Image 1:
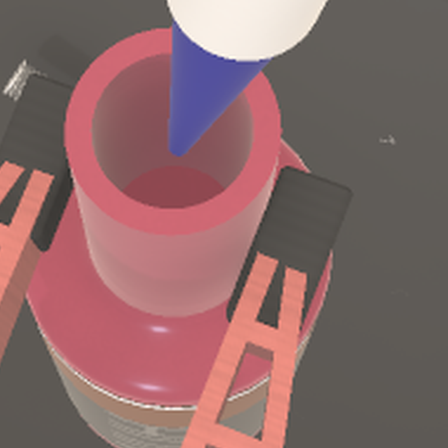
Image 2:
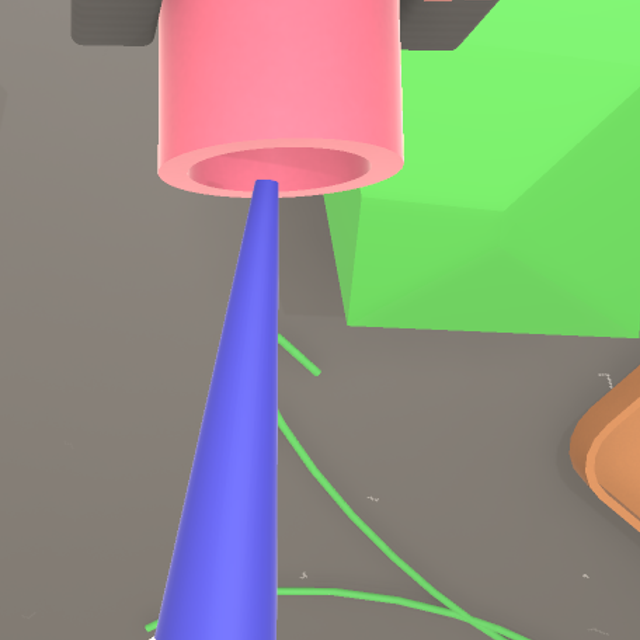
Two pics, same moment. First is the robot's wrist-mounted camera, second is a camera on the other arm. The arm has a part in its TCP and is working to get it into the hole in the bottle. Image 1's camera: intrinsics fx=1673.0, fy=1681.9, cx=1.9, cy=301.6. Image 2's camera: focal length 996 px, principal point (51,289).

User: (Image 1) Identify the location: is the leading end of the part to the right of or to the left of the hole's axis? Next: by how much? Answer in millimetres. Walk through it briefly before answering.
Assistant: Tip at (178,146), hole at (172,130)
Gap along the axis ≈ 1.6 mm
Pushed straight in, it lands at (178,150)
Its miss has a component of 6.2 px to the right
Scale that way ≈ 8.9 px/mm
Offset = 6.2 / 8.9 = 0.7 mm
So: 0.7 mm right
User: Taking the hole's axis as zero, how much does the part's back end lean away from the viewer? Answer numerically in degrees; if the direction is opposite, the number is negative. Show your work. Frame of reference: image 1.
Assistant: Tip at (178,146)
30 mm back along its center line: (216,53)
If it were straight, that would be at (178,52)
The difference has a component of 0.6 px toward the viewer
At about 10.12 px/mm, that's 0.6 / 10.12 = 0.1 mm
Its back end leans asin(0.1 / 30) = 0° that way
So: 0
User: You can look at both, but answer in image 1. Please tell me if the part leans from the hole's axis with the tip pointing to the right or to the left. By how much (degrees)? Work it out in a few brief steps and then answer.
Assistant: Tip at (178,146)
30 mm back along its center line: (216,53)
If it were straight, that would be at (178,52)
The difference has a component of 38.5 px to the right
At about 10.68 px/mm, that's 38.5 / 10.68 = 3.6 mm
Its back end leans asin(3.6 / 30) = 7° that way, so its tip points to the left
So: 7 deg left
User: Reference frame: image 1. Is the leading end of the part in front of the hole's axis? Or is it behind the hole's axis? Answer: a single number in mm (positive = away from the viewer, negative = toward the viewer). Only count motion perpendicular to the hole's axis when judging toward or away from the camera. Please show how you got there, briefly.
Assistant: Image 1: tip at (178,146), hole at (172,130)
Image 2: tip at (266,182), hole at (277,171)
Let g be the gap along the axis, d the offset away from image 1's camera, and s the offset to the right in image 1
s ≈ 0.7 mm
In image 1 it looks -1.8 mm out along the axis: 0.3 g + 0.95 d - 0.01 s = -1.8
In image 2 it looks 1.0 mm out along the axis: 0.97 g + 0.24 d + 0.04 s = 1.0
Solving: g = 1.6 mm, d = -2.4 mm
So: -2.4
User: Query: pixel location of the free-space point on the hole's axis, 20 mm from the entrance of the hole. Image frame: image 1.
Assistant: (171,70)
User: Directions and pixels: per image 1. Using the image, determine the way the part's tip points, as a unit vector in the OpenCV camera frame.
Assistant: [-0.02, 0.20, 0.98]
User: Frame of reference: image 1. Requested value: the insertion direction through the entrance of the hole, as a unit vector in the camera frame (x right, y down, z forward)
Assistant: [0.10, 0.20, 0.97]
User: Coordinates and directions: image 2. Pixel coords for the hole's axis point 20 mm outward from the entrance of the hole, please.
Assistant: (280,367)
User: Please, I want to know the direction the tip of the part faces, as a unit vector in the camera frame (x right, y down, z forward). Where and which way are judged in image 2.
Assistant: [0.13, -0.99, 0.09]
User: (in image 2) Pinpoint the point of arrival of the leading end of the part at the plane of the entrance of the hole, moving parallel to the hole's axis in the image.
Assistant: (266,166)
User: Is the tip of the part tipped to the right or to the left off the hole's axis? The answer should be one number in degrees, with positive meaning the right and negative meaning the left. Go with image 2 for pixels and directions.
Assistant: +7
